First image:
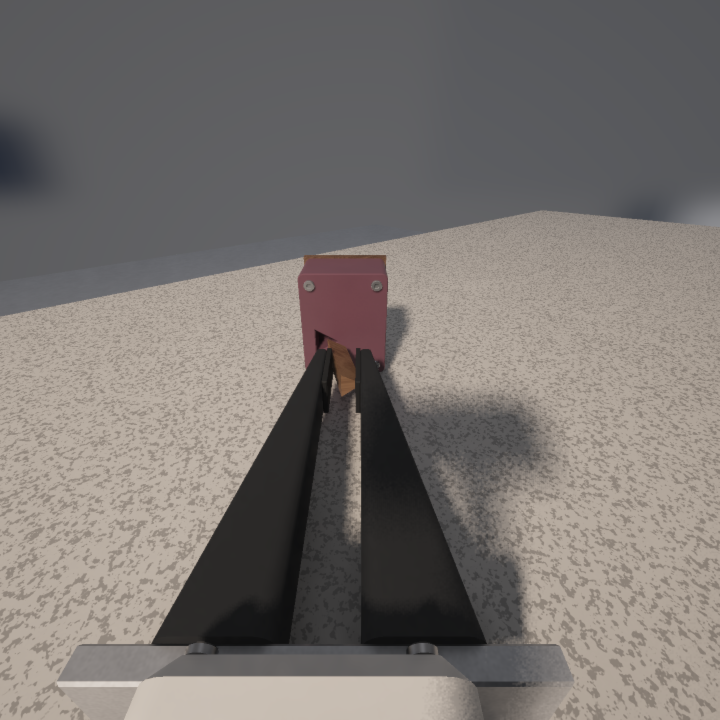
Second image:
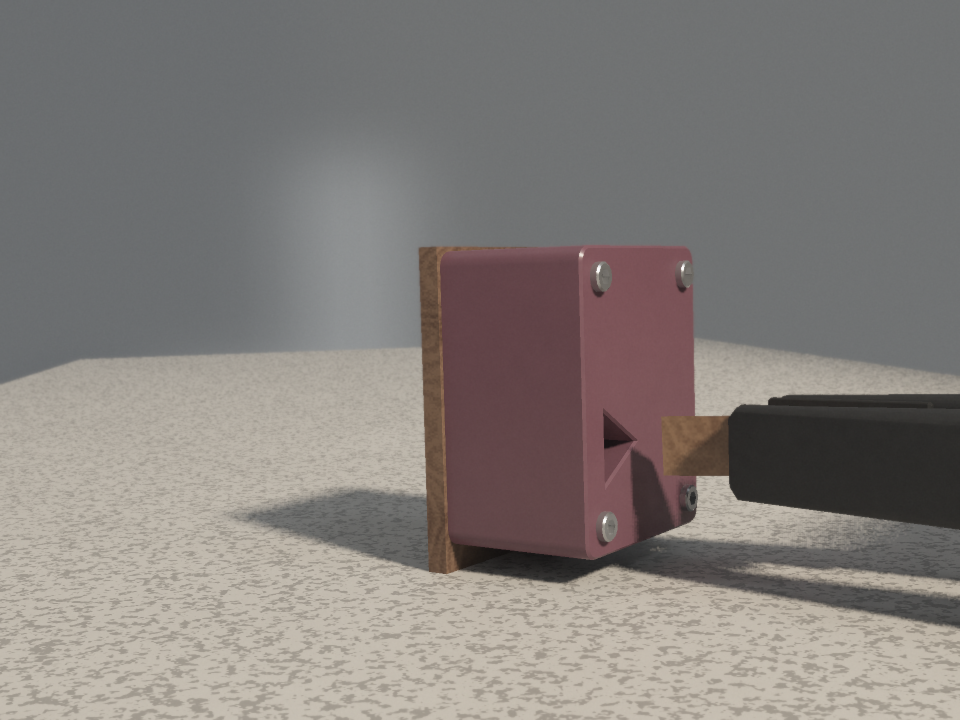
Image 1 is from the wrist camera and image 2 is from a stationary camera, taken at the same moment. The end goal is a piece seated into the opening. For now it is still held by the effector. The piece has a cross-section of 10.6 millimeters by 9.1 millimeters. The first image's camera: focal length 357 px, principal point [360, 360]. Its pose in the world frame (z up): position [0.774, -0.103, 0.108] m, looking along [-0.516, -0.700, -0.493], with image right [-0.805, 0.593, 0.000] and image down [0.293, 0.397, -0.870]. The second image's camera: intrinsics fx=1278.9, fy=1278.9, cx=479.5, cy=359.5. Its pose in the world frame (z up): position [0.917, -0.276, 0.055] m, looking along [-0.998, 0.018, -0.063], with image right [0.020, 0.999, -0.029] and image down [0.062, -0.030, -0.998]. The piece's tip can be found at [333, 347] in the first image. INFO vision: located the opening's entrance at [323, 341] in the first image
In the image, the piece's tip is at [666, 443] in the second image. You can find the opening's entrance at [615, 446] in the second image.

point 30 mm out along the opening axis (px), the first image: [317, 371]
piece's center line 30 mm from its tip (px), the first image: [345, 377]
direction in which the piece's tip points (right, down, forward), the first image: [-0.23, -0.46, 0.86]
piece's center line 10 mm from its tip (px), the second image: [722, 443]
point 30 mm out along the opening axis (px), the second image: [775, 455]
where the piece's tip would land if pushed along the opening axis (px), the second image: [632, 441]
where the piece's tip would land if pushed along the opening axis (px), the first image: [334, 341]
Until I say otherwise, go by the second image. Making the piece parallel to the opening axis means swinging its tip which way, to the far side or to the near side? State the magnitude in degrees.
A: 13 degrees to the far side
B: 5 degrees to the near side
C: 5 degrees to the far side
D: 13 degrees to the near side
A
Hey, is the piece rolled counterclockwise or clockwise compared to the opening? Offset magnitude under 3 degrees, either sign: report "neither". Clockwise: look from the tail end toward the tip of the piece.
neither
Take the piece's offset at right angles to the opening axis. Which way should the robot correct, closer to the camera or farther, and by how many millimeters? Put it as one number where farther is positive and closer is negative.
-6.1 mm
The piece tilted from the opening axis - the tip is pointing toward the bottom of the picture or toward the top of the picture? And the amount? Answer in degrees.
down, 3 degrees
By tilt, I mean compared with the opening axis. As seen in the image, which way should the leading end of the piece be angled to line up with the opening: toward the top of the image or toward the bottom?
top
